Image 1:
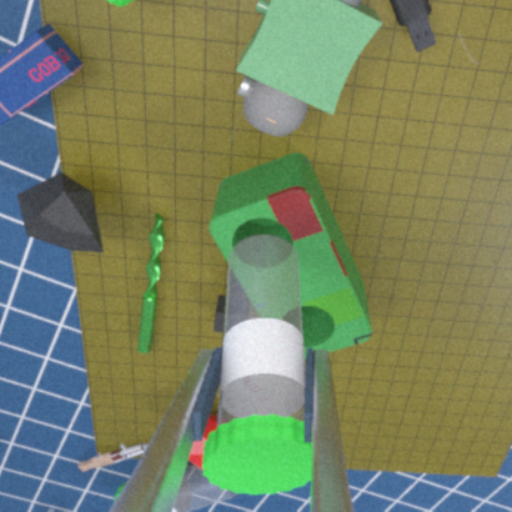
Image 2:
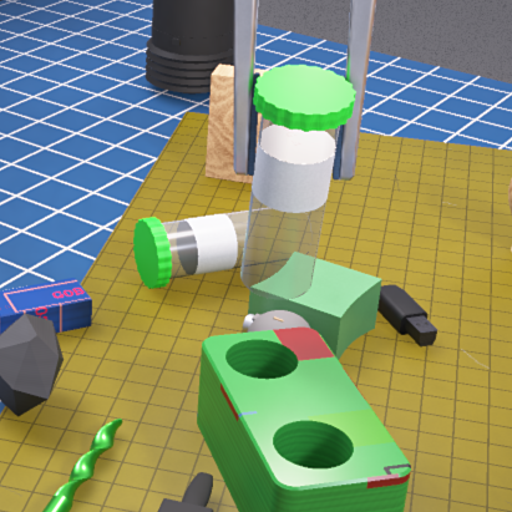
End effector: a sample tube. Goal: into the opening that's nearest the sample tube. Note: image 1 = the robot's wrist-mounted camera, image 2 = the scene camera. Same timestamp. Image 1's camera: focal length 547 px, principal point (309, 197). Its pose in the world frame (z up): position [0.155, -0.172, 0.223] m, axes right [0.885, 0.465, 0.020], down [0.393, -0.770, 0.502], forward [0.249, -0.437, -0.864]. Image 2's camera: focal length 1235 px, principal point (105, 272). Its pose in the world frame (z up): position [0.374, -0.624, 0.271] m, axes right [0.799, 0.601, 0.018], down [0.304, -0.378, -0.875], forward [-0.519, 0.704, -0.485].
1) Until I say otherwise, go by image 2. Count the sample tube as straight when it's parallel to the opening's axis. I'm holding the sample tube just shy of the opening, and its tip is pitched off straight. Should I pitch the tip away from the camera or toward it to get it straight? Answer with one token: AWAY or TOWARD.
TOWARD
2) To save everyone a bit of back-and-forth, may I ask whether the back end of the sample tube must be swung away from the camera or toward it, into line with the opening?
Away
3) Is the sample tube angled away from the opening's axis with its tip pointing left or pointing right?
Left
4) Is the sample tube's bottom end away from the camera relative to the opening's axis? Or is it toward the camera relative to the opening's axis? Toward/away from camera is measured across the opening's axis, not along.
Away
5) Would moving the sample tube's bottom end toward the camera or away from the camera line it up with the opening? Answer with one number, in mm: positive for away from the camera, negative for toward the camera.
-11.7
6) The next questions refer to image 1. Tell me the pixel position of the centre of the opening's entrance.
(262, 243)
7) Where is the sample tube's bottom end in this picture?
(263, 258)
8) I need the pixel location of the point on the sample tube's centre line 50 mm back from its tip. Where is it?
(263, 379)
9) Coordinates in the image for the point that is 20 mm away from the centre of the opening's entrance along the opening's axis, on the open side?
(259, 273)
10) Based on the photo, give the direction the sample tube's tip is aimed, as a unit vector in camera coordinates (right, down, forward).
[-0.06, -0.63, 0.77]
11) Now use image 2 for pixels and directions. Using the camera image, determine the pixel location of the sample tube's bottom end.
(275, 279)
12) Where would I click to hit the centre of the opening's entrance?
(261, 358)
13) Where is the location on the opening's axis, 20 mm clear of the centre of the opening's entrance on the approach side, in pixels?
(266, 309)
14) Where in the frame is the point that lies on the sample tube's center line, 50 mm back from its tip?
(294, 158)
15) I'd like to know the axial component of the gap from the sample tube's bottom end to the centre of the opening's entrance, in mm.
25.8 mm
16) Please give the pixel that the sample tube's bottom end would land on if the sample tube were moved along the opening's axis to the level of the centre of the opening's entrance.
(269, 341)
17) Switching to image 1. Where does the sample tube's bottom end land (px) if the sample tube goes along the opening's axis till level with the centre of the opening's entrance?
(266, 220)
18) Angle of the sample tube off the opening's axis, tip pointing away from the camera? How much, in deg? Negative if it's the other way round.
-9
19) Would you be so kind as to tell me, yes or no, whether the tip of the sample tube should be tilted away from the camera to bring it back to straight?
Yes
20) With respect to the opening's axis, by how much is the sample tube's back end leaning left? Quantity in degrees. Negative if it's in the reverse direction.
-4
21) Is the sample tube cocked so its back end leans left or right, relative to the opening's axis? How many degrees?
Right, 4 degrees
